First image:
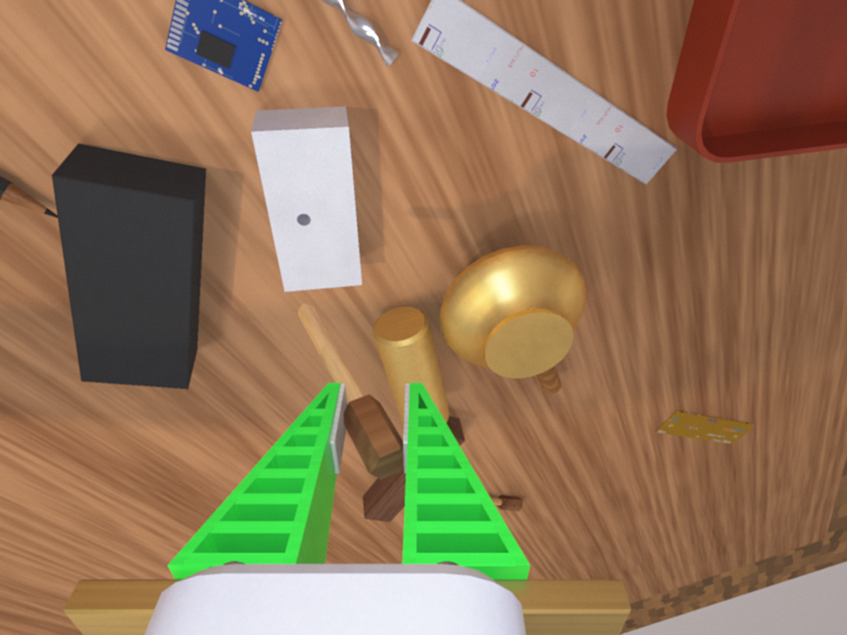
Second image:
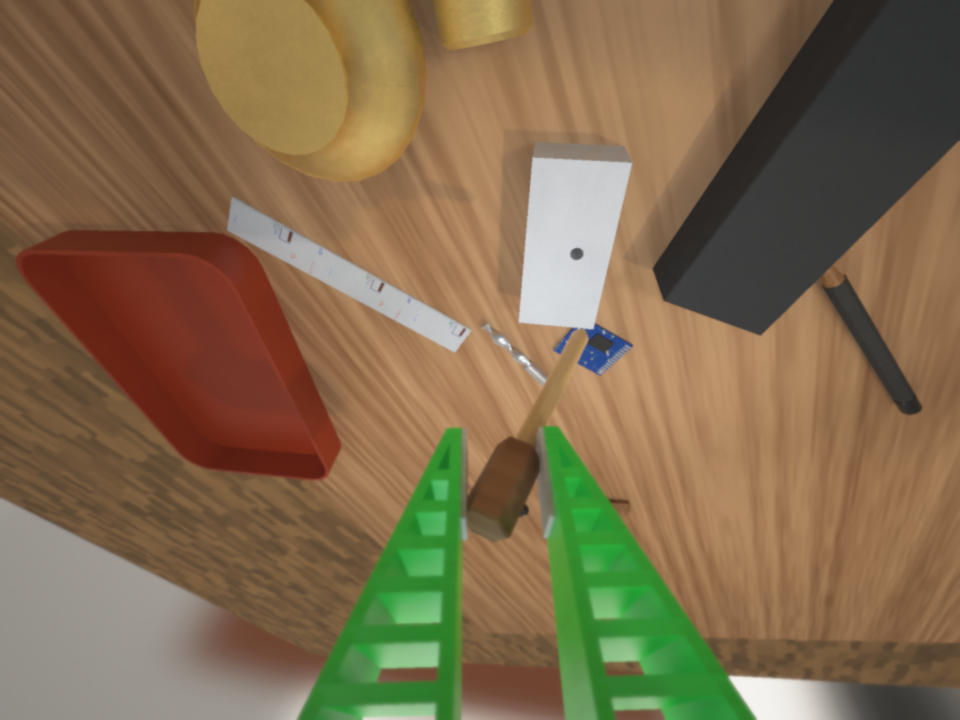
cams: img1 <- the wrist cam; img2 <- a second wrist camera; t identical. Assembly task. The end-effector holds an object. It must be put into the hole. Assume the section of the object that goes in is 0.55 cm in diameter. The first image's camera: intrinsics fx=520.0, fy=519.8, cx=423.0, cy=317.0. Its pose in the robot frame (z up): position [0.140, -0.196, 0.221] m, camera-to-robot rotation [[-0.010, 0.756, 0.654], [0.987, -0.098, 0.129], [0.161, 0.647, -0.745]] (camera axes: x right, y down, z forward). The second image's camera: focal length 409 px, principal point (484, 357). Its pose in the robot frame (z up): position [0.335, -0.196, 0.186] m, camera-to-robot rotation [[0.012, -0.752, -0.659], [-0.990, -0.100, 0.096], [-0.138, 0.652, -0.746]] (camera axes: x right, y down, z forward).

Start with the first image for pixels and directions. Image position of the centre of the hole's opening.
(303, 219)

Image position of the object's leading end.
(302, 306)

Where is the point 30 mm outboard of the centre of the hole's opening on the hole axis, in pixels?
(303, 259)

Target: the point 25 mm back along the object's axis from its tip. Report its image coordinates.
(327, 350)

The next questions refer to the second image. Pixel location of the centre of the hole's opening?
(576, 254)

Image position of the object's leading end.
(582, 331)

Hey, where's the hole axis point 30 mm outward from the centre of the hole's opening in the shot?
(579, 291)

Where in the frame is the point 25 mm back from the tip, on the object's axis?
(557, 381)

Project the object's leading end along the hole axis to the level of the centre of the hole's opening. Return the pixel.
(577, 251)

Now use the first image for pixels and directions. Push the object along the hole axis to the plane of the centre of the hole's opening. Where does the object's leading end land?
(304, 222)

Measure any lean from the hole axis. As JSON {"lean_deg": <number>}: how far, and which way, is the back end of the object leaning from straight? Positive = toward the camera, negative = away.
{"lean_deg": 4}

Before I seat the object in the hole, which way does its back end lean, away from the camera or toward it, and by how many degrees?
Toward the camera, by 4 degrees.

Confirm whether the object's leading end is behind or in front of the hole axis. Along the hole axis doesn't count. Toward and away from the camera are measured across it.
behind

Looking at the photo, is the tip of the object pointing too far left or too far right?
It's pointing too far left.

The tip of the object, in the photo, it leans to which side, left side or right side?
left
